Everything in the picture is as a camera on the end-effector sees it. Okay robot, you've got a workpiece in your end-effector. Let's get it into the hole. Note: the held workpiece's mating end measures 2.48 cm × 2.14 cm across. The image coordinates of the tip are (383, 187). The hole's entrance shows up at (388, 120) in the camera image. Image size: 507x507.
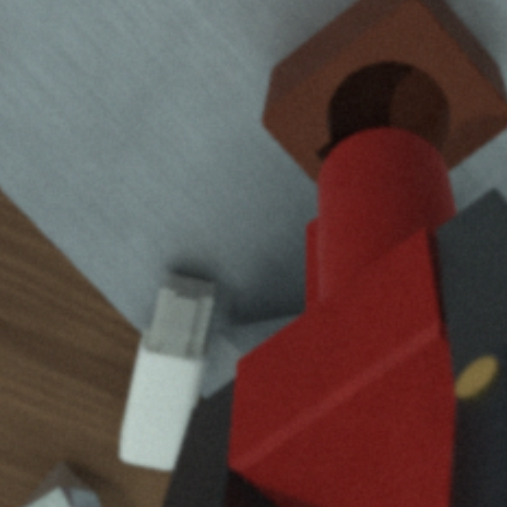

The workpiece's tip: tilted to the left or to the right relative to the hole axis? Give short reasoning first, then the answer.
Tip at (383, 187)
50 mm back along its center line: (405, 383)
If it were straight, that would be at (391, 355)
The difference has a component of 12.3 px to the right
At about 8.05 px/mm, that's 12.3 / 8.05 = 1.5 mm
Its back end leans asin(1.5 / 50) = 2° that way, so its tip points to the left
Answer: left

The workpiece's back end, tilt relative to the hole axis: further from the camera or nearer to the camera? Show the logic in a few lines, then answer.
If it were straight, the workpiece would be seen about 25° from end-on
It's seen about 29° from end-on
Its back end leans 29 - 25 = 4° further from the camera, so its tip points nearer to the camera
Answer: further

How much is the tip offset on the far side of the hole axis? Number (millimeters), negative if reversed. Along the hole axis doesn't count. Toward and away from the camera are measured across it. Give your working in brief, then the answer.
Tip at (383, 187), hole at (388, 120)
Gap along the axis ≈ 33.4 mm
Pushed straight in, it lands at (380, 112)
Its miss has a component of 8.2 px nearer to the camera
Scale that way ≈ 4.99 px/mm
Offset = 8.2 / 4.99 = 1.6 mm
Answer: -1.6

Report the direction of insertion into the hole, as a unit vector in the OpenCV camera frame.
[-0.02, -0.35, 0.93]

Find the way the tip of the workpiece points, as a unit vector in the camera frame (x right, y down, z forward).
[-0.06, -0.43, 0.90]

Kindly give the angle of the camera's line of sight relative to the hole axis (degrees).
22

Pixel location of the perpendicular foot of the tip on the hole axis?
(393, 195)
